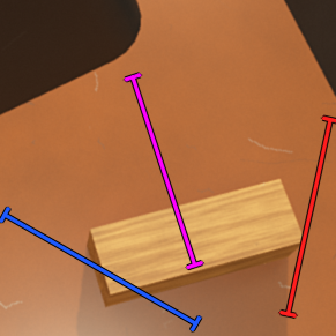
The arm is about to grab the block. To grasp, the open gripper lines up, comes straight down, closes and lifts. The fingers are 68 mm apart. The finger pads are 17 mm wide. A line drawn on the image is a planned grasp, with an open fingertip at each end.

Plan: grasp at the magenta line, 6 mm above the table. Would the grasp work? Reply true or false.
false
